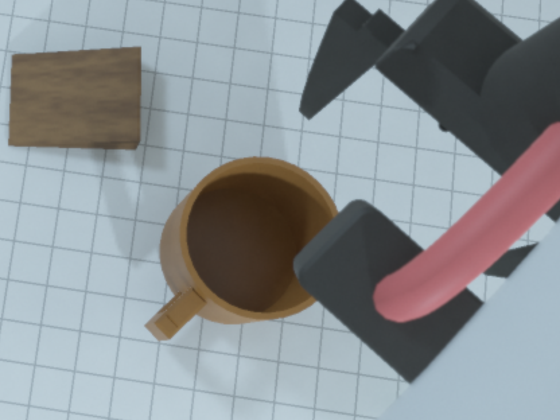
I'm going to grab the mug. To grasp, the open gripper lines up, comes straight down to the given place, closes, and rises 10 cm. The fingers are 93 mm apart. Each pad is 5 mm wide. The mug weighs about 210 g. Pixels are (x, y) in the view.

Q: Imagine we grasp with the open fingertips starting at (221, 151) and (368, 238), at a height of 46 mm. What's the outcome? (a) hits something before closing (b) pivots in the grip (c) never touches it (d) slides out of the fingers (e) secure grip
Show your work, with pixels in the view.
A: Way in: clear.
The fingers overlap it by 33 mm from their tips.
They meet a corner or a slope.
That's too steep for friction to hold.
Answer: d
